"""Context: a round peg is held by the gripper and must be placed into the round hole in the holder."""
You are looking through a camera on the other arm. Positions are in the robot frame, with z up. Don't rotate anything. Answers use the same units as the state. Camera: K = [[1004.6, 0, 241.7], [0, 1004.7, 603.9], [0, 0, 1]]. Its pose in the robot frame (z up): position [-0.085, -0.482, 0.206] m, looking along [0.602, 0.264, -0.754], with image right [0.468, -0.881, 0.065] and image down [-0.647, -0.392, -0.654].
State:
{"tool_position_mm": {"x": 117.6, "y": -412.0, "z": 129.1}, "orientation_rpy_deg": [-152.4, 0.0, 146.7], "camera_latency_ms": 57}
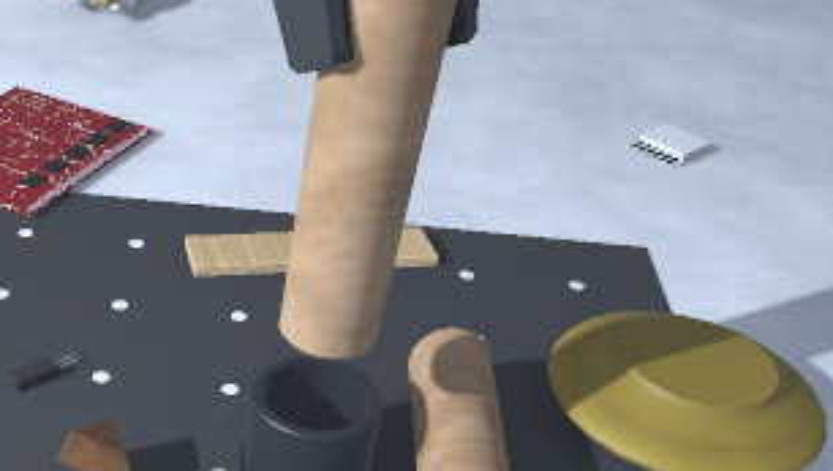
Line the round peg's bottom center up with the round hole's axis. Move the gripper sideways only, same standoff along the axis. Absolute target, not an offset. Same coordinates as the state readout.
{"x": 117.3, "y": -411.8, "z": 129.1}
